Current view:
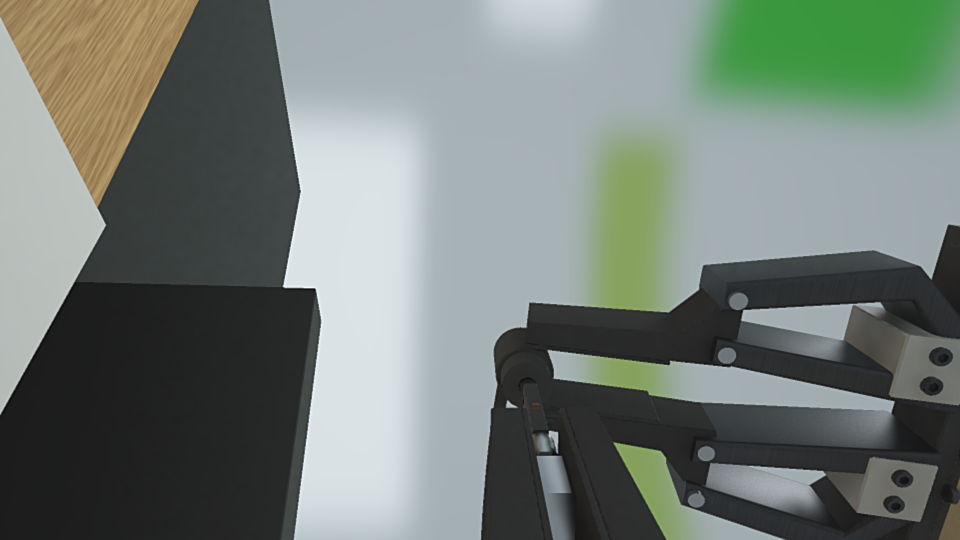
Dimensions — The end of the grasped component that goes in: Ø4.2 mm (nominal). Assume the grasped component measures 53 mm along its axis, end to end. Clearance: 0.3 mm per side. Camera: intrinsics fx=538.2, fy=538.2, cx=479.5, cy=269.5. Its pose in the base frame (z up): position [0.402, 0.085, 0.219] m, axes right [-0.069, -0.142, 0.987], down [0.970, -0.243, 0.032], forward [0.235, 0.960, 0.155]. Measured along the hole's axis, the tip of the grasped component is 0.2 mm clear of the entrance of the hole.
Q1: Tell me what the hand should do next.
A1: It's lined up and straight, so guide it straight in.
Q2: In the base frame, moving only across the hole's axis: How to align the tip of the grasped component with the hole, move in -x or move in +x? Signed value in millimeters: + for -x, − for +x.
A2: 0.1
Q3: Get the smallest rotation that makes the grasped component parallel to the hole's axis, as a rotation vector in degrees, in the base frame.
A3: [0, 0, 0]
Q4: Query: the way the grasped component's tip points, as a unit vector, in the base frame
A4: [0.00, 0.99, 0.13]
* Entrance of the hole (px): (527, 385)
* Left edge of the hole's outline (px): (518, 387)
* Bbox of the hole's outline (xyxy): [518, 377, 536, 393]
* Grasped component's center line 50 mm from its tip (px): (554, 508)
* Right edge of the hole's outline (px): (536, 383)
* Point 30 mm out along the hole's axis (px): (540, 446)
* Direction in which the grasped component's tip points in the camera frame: [-0.01, -0.24, 0.97]
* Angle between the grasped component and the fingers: 0°
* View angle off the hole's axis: 26°
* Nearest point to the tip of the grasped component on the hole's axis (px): (527, 385)
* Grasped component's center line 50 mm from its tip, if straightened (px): (554, 508)
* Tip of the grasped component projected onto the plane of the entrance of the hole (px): (527, 385)
